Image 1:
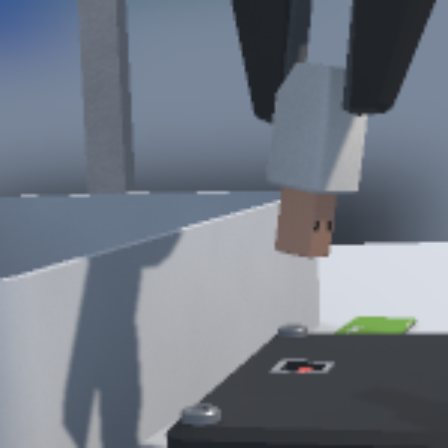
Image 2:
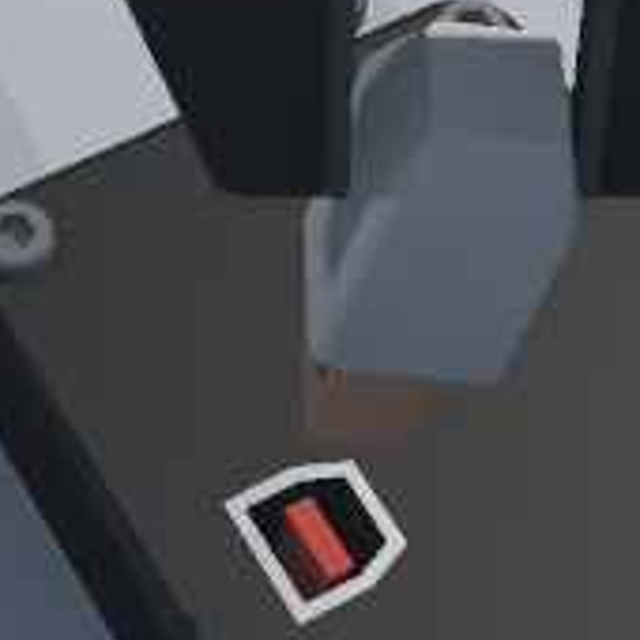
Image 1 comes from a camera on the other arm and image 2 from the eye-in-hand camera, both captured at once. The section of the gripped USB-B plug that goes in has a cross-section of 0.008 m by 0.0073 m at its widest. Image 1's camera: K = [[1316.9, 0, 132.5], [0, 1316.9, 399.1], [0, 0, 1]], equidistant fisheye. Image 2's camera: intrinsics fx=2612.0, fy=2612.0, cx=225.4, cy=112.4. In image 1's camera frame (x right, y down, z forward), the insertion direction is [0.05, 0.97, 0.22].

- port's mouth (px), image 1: [303, 366]
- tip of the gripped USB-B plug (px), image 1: [303, 253]
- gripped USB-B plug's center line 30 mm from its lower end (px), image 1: [323, 89]
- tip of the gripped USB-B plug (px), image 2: [356, 395]
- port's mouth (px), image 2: [320, 532]
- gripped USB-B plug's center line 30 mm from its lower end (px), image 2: [477, 126]
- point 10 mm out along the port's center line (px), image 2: [333, 471]
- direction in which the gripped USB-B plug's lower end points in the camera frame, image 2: [-0.20, 0.61, 0.77]
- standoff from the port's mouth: 20.9 mm
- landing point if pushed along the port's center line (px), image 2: [327, 528]
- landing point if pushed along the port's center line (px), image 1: [306, 366]
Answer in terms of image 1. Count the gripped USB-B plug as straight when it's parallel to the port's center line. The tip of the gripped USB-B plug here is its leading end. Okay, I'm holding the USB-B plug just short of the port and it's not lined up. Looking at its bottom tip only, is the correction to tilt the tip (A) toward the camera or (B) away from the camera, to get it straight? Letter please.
A
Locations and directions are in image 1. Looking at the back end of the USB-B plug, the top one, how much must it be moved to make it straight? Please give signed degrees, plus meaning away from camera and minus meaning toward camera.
+2°
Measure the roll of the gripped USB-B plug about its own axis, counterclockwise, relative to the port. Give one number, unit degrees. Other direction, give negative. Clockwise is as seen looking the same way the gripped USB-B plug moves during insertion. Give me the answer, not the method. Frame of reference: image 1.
-30
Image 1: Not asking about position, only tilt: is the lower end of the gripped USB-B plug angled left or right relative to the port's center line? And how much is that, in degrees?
left, 9 deg
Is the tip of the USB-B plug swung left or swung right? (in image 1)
It's swung left.
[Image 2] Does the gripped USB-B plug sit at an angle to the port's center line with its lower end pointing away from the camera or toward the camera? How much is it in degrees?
toward, 6 deg
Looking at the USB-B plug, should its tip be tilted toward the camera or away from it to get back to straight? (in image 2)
away
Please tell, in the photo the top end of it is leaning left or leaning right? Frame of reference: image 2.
right
